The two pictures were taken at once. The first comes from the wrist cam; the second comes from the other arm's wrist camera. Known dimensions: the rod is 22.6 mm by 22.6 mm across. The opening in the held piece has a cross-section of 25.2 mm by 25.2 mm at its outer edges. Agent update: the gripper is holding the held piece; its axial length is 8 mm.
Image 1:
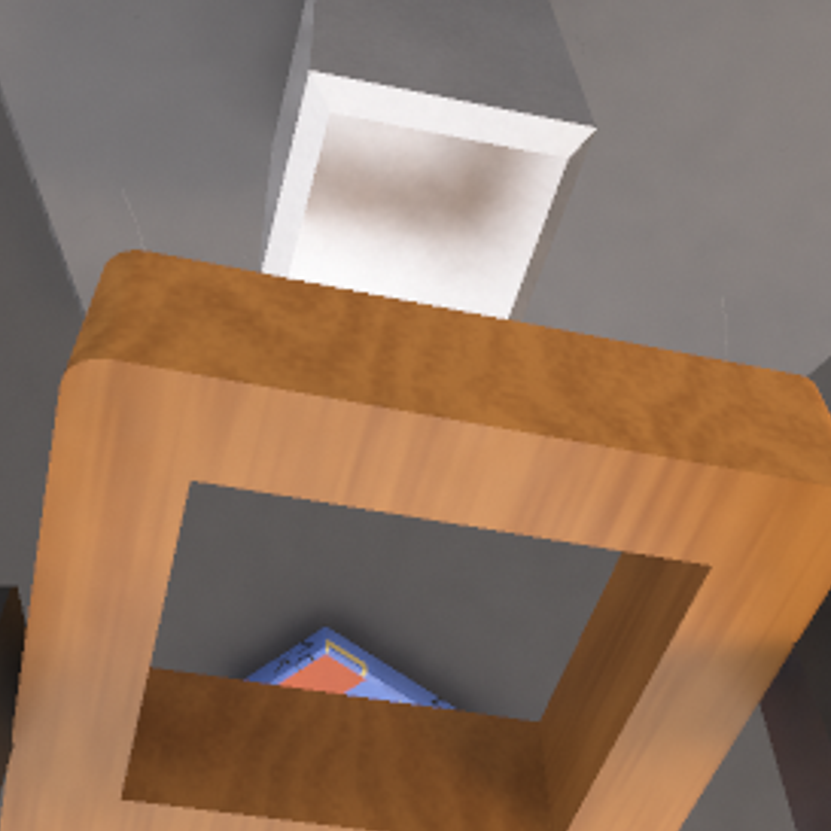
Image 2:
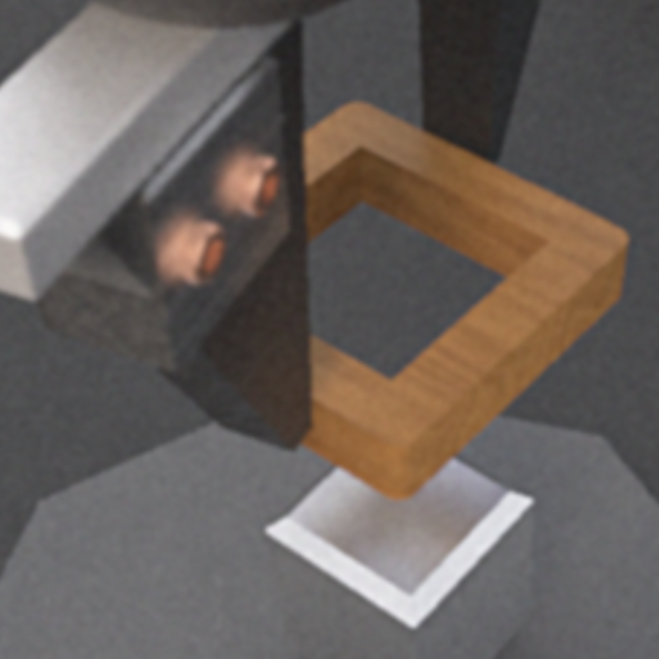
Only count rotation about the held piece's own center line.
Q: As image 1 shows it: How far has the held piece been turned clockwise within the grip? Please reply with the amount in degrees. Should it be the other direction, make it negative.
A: 14

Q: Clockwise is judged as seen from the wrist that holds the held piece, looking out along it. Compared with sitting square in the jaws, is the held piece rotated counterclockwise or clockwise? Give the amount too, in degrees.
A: Clockwise, 14 degrees

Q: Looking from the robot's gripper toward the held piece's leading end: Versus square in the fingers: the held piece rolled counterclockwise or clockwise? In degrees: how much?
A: Clockwise, 14 degrees

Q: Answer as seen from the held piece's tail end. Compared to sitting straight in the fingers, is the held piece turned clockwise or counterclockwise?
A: Clockwise
